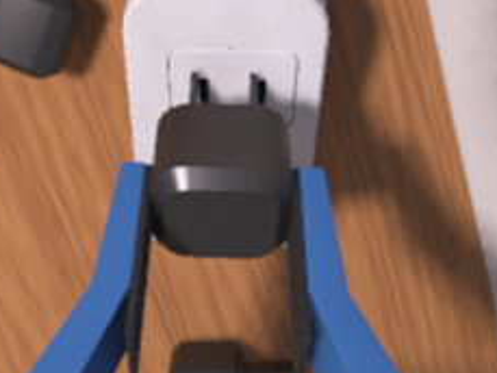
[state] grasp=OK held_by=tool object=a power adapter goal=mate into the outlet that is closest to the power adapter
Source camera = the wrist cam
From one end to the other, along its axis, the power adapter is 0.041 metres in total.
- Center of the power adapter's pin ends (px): x=223, y=82
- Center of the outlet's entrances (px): x=232, y=91
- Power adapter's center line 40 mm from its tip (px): x=220, y=220
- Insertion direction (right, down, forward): [0.03, -0.70, 0.71]
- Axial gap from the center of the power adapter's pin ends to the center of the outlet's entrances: 1.5 mm
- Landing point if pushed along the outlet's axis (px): x=223, y=78

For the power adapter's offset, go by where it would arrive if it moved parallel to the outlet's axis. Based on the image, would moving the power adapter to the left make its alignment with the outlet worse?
Yes

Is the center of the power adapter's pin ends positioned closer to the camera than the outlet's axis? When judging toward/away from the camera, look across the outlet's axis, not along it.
Yes

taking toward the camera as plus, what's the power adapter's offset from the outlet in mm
+3.7 mm

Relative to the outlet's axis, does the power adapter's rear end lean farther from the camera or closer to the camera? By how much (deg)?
Farther, 1°
